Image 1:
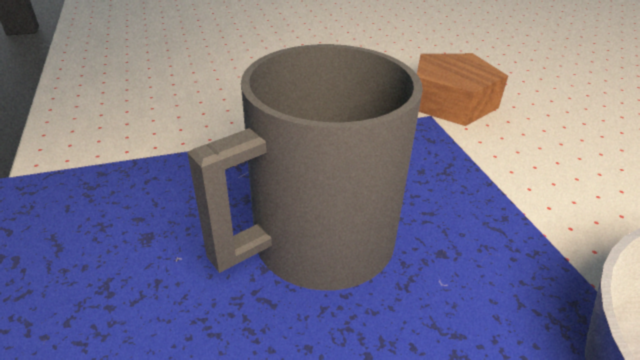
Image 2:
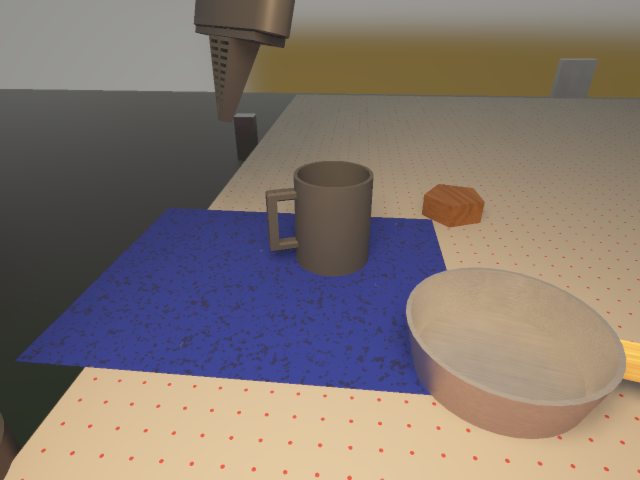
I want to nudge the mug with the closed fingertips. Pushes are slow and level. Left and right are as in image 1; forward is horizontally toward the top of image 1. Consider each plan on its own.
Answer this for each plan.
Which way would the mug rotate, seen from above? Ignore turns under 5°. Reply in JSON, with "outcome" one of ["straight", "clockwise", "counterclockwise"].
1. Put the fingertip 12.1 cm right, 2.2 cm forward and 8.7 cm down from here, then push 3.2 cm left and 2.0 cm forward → {"outcome": "straight"}
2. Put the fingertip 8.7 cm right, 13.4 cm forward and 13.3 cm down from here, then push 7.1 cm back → {"outcome": "clockwise"}
